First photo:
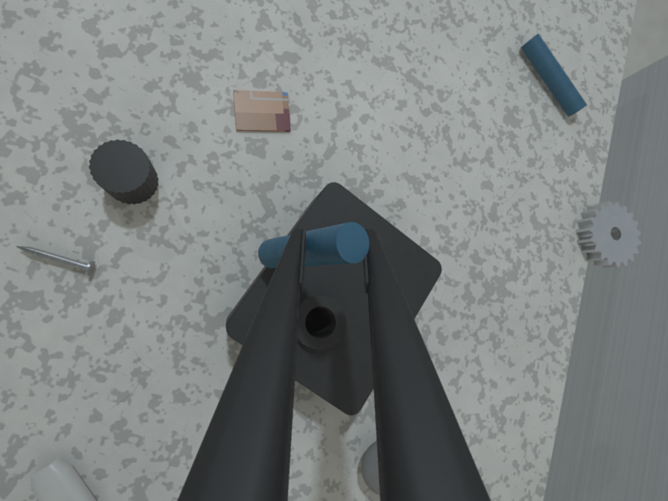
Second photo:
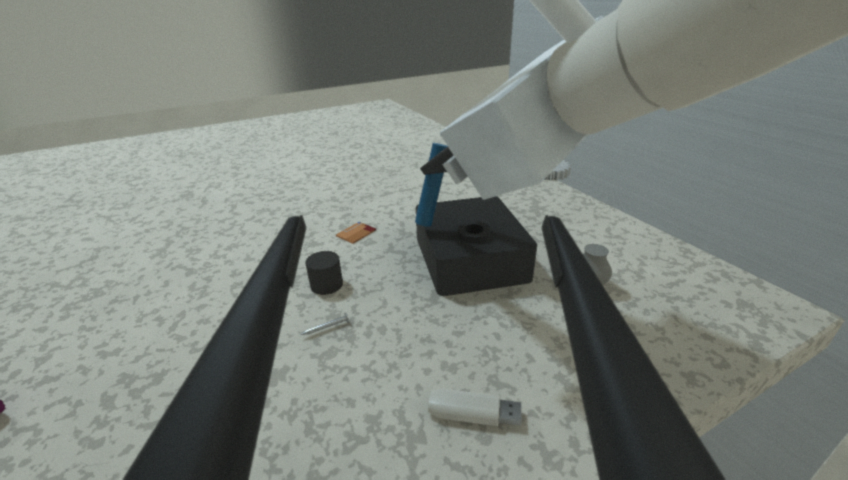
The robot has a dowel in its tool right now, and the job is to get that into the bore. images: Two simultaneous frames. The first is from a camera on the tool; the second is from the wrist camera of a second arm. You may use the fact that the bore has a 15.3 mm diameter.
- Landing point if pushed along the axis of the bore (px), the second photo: (423, 227)
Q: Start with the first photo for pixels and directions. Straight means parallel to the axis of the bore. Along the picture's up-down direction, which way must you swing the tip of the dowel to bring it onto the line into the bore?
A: Downward
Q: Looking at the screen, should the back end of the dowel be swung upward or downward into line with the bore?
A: upward
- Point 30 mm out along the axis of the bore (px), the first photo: (338, 327)
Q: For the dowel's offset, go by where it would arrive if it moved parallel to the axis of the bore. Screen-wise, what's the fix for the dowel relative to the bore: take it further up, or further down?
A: Take it further down on the screen.
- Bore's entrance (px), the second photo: (474, 228)
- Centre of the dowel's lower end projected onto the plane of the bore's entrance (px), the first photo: (271, 254)
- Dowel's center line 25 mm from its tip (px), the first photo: (297, 250)
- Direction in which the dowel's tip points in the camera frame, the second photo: [-0.22, 0.92, 0.32]
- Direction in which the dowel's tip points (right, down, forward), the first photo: [-0.56, 0.06, 0.82]
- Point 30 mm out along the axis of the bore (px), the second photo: (475, 194)
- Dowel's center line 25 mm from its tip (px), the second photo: (430, 193)
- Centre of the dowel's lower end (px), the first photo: (271, 253)
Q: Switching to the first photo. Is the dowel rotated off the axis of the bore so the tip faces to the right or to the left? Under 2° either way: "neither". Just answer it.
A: Left
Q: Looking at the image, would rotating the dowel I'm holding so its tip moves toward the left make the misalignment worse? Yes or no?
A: Yes
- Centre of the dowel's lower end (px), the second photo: (423, 223)
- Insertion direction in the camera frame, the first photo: [-0.27, 0.11, 0.96]
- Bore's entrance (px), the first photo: (320, 322)
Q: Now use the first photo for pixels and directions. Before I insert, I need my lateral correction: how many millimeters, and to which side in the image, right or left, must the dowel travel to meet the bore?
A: 24.4 mm, right
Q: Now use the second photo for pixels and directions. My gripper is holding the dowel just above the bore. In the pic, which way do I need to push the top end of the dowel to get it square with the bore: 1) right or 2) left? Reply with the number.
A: 2
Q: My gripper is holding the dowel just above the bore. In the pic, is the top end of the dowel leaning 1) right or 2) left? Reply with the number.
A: 1
